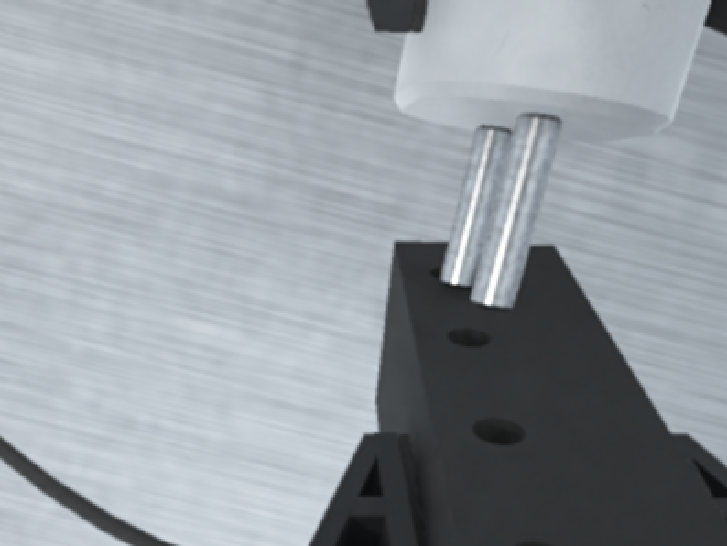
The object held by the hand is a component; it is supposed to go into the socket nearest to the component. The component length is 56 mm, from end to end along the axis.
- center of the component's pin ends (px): (471, 296)
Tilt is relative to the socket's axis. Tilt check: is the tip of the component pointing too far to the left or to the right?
left
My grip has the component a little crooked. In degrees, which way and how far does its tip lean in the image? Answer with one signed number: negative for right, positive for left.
4°
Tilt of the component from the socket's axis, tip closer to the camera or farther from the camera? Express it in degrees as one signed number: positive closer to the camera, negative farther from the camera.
17
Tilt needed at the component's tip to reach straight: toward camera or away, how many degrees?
Away, 17°
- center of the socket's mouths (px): (458, 303)
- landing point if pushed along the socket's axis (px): (466, 323)
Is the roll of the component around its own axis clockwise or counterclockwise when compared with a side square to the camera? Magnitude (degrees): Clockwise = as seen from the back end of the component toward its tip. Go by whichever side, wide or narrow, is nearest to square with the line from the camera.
counterclockwise, 13 degrees
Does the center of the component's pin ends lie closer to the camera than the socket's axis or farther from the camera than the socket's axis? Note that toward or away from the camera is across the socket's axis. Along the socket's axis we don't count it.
closer
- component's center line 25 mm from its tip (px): (536, 42)
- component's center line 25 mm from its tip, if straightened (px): (519, 39)
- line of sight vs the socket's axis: 68 degrees
